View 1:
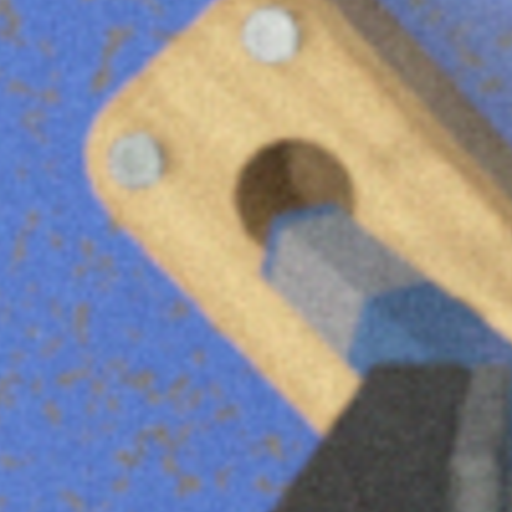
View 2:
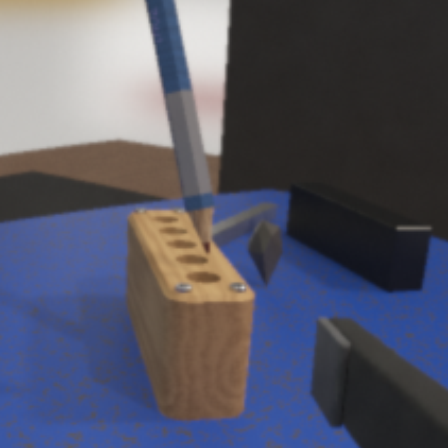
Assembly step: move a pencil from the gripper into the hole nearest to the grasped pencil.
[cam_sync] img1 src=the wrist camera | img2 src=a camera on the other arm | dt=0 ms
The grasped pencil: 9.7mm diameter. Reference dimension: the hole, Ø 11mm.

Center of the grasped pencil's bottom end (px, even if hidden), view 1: (286, 232)
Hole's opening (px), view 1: (295, 199)
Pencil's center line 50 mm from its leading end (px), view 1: (411, 344)
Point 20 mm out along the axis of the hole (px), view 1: (263, 223)
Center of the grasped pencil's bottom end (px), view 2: (208, 253)
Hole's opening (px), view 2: (203, 277)
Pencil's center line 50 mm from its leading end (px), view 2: (178, 94)
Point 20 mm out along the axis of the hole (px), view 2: (207, 214)
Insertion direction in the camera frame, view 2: [-0.04, 0.90, 0.44]
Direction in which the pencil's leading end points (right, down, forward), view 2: [0.18, 0.95, 0.24]
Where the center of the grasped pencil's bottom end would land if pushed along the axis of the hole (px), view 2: (206, 275)
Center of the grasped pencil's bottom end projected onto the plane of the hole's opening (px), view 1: (297, 223)
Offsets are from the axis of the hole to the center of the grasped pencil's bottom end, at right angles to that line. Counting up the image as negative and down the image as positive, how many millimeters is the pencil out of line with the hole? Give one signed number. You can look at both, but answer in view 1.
+2 mm
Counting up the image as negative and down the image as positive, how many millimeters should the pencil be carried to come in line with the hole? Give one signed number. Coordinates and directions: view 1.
-2 mm
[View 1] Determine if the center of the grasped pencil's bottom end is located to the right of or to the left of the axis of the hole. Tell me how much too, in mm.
0 mm
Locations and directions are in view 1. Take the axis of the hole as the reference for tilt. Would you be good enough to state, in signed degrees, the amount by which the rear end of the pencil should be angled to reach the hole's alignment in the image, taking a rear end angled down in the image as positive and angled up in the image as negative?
-3°
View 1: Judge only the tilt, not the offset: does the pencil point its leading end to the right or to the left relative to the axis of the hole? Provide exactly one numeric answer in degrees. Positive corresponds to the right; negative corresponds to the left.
-17
